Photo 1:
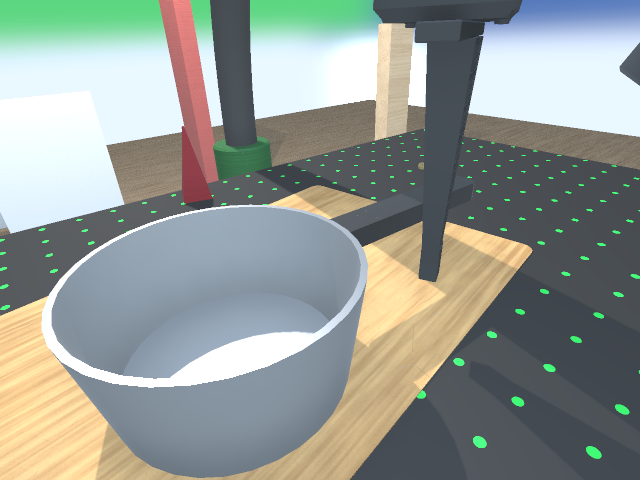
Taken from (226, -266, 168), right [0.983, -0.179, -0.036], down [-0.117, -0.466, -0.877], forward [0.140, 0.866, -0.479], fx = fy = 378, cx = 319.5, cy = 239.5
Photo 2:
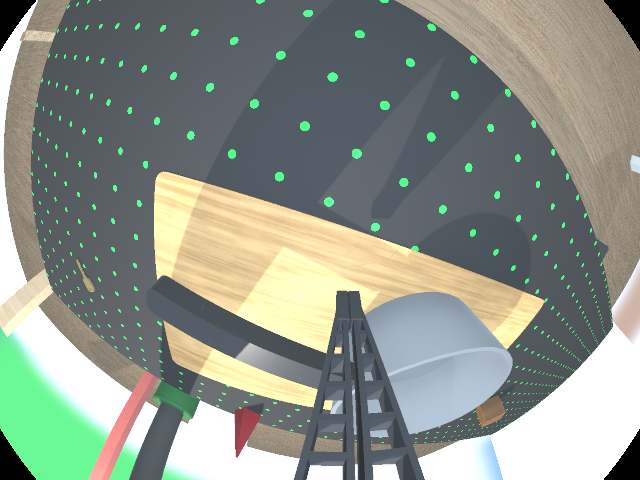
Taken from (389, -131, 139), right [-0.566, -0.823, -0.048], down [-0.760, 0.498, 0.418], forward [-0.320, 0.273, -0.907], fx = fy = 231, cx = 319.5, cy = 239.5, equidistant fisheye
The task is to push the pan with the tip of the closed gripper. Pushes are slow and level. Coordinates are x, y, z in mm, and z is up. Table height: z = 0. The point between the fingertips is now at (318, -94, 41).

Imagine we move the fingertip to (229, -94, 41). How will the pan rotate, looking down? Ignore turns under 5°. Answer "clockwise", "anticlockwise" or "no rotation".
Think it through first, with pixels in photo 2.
The push goes from (347, 297) to (404, 368).
In photo 2, it goes mostly down.
The center of mass is at (409, 365). Projected to the push's height, it's at (413, 378).
The push's line passes through the center of mass.
Pushing down, through the center of mass, slides it with almost no turn.
Answer: no rotation
